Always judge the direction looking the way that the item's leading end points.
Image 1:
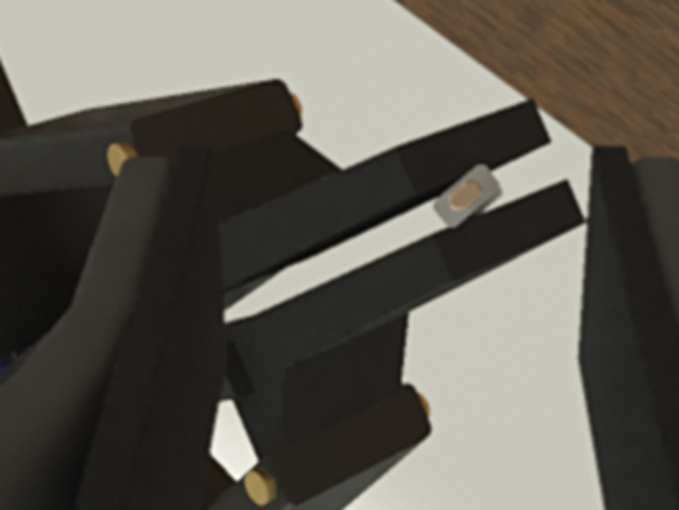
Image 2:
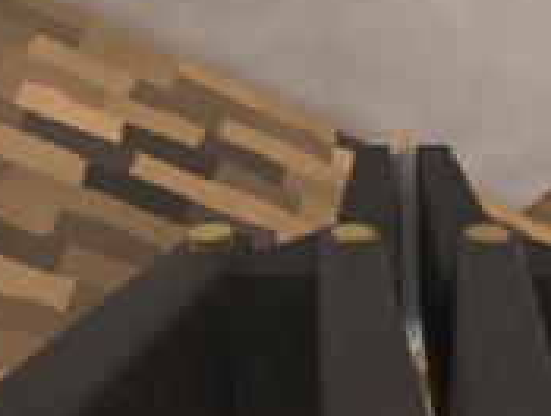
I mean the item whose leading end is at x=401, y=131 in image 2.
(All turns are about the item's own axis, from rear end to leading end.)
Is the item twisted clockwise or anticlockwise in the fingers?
Clockwise
